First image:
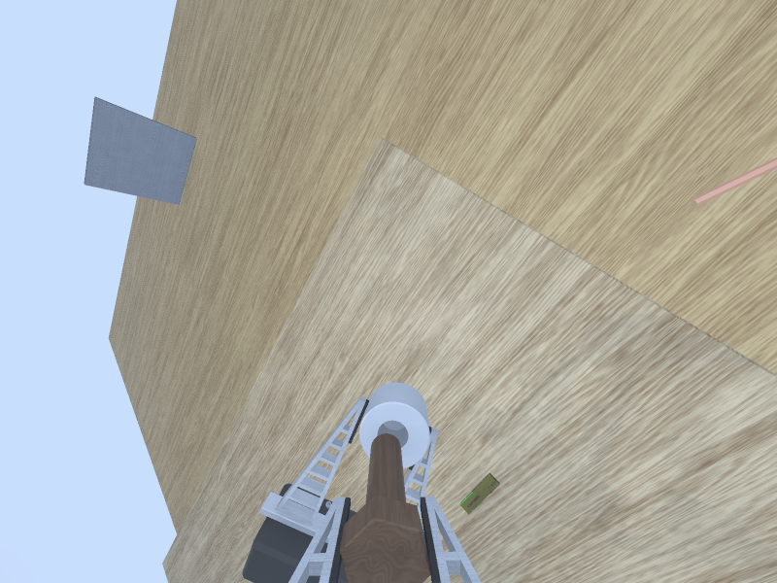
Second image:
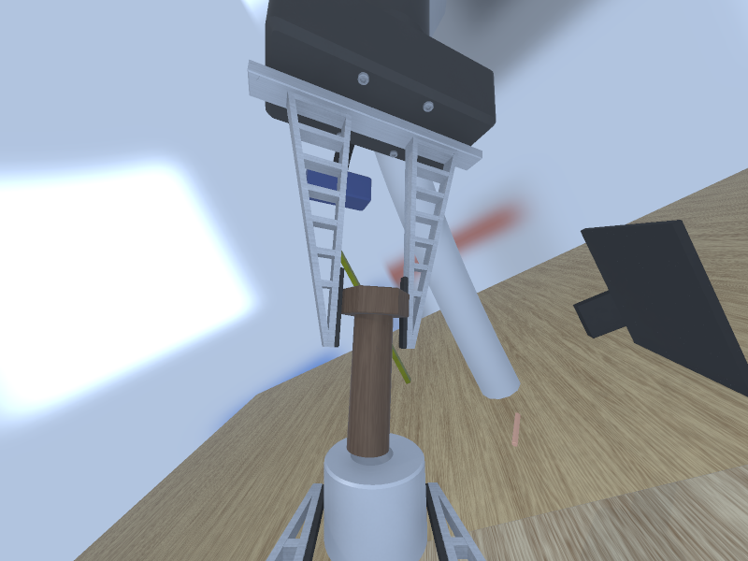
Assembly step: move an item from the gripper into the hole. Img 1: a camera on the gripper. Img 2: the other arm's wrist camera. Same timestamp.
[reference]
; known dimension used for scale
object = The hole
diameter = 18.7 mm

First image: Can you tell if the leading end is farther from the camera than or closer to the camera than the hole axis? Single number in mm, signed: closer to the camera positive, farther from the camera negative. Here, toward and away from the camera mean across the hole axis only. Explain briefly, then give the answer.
The first image: leading end at [385, 448], hole at [392, 435]
The second image: leading end at [367, 447], hole at [371, 453]
Let g be the gap along the axis, d the offset away from the first image's camera, and s the offset to the right in the first image
s ≈ -3.0 mm
In the first image it looks 7.3 mm out along the axis: 0.53 g + 0.85 d + 0.01 s = 7.3
In the second image it looks 1.9 mm out along the axis: 0.89 g - 0.44 d + 0.11 s = 1.9
Solving: g = 5.2 mm, d = 5.4 mm
Final answer: -5.4
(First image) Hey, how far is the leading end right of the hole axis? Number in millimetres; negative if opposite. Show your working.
Leading end at [385, 448], hole at [392, 435]
Gap along the axis ≈ 5.2 mm
Pushed straight in, it lands at [386, 442]
Its miss has a component of 5.0 px left
Scale that way ≈ 1.66 px/mm
Offset = 5.0 / 1.66 = 3.0 mm
Final answer: -3.0
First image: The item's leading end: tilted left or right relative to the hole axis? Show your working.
Leading end at [385, 448]
50 mm back along its center line: [385, 523]
If it were straight, that would be at [374, 528]
The difference has a component of 10.5 px right
At about 2.5 px/mm, that's 10.5 / 2.5 = 4.2 mm
Its tail end leans asin(4.2 / 50) = 5° that way, so its leading end points left
Final answer: left
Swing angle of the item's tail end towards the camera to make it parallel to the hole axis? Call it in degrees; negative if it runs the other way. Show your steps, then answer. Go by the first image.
If it were straight, the item would be seen about 35° from end-on
It's seen about 31° from end-on
Its tail end leans 35 - 31 = 4° closer to the camera, so its leading end points farther from the camera
Final answer: -4
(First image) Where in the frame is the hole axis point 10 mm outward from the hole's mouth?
[391, 445]
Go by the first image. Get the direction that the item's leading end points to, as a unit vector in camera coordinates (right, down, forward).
[-0.02, -0.03, 1.00]
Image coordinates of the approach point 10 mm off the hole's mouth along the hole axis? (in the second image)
[371, 429]
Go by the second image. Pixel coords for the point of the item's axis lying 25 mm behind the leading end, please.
[370, 384]
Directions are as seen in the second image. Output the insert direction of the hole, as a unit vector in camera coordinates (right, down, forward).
[0.02, 0.99, -0.11]
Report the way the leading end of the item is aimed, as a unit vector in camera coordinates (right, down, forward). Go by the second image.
[-0.04, 0.98, -0.19]
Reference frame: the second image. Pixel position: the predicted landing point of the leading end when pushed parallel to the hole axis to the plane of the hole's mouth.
[368, 460]
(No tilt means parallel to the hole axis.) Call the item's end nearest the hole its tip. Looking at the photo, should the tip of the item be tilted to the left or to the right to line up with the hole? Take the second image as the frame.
To the right.
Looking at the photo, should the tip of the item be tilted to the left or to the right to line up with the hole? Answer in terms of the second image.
To the right.
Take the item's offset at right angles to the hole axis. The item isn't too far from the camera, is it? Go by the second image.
No, it isn't.
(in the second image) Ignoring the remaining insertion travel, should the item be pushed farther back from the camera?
Yes.
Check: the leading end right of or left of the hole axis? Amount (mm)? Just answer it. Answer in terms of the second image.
1.6 mm left
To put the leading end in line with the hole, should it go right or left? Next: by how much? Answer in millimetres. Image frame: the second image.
1.6 mm right
